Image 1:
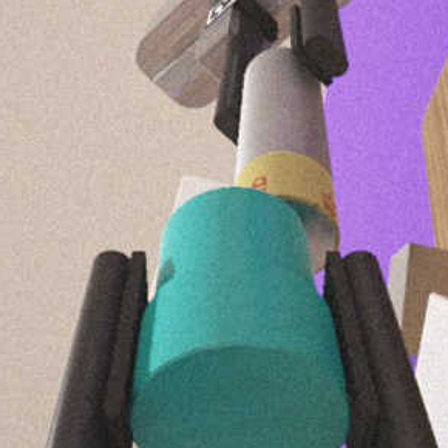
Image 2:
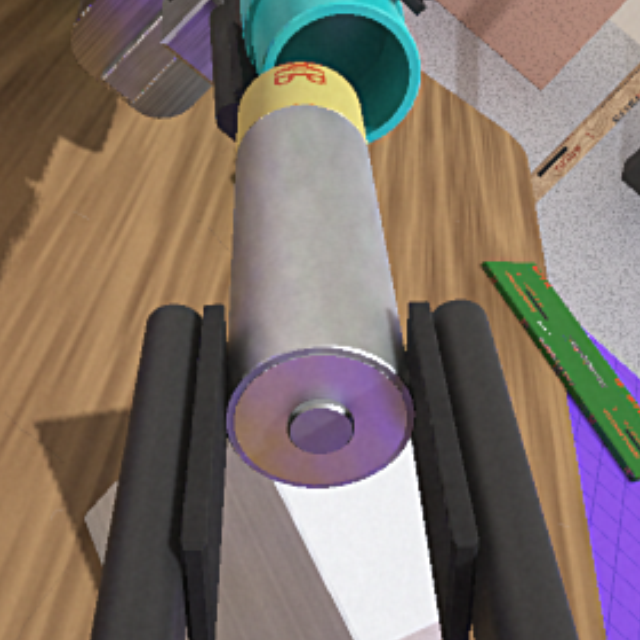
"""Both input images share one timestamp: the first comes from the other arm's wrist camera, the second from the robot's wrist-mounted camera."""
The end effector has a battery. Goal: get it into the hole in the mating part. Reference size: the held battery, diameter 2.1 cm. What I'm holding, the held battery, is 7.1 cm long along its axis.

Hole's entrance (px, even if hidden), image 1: x=234, y=246
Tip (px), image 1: x=284, y=240
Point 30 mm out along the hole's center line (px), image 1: x=231, y=164
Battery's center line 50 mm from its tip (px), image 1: x=282, y=115
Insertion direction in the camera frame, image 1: [0.00, 0.45, -0.89]
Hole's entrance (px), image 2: x=341, y=79
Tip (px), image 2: x=299, y=117
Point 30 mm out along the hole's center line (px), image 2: x=370, y=165
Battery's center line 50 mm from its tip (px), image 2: x=312, y=304
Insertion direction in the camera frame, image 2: [-0.08, -0.42, 0.90]
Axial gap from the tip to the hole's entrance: 0.8 mm
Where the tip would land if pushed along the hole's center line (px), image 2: x=298, y=114
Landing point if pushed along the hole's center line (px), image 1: x=285, y=243
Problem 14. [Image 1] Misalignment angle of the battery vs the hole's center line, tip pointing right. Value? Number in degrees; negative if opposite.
-4
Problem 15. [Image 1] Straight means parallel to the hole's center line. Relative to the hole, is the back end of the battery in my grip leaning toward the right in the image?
Yes
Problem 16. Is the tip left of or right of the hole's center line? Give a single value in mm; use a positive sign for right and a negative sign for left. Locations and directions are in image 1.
9.6
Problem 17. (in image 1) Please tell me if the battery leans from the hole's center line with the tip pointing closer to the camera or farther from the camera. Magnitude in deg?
Farther, 1°
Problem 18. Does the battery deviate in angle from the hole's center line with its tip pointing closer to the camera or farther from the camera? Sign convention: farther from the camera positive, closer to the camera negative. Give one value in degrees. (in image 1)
1
